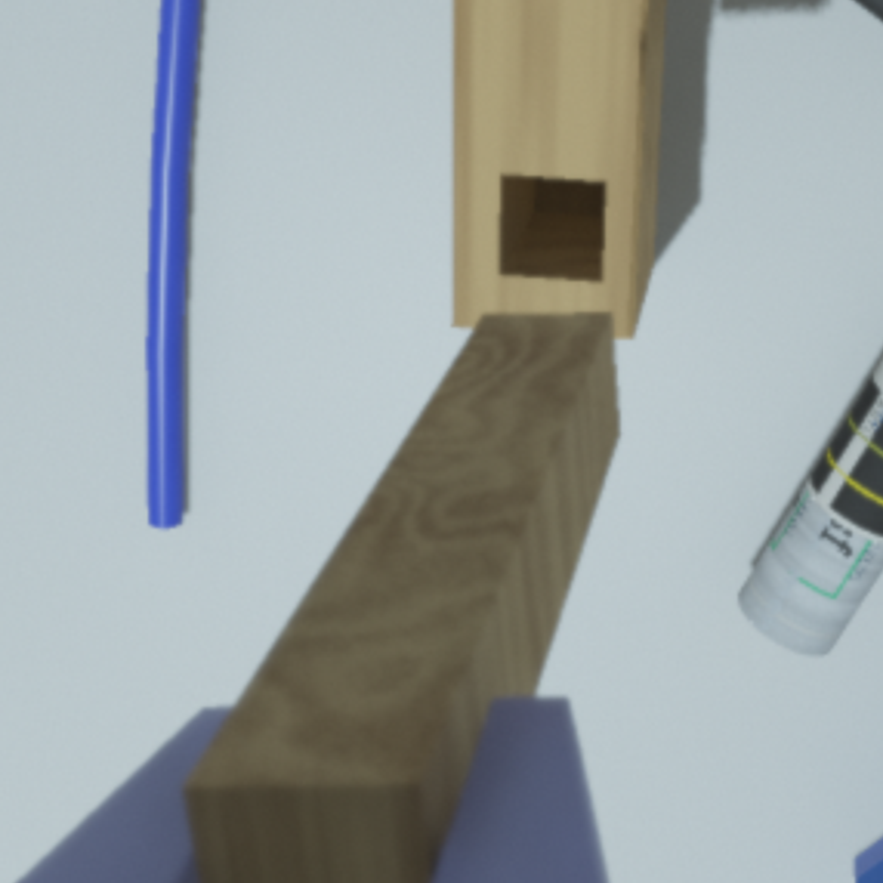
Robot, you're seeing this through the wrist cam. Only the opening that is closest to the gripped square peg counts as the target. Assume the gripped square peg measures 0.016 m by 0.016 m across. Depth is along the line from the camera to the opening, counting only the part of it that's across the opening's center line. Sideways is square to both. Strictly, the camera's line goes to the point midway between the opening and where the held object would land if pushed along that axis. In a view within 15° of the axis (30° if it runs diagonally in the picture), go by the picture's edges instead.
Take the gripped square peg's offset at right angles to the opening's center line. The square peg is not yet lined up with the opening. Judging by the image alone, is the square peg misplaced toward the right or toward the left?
Toward the right
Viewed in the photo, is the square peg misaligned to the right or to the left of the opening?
Right
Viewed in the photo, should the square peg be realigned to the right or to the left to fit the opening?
Left
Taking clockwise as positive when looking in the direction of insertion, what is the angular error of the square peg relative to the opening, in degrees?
-6°
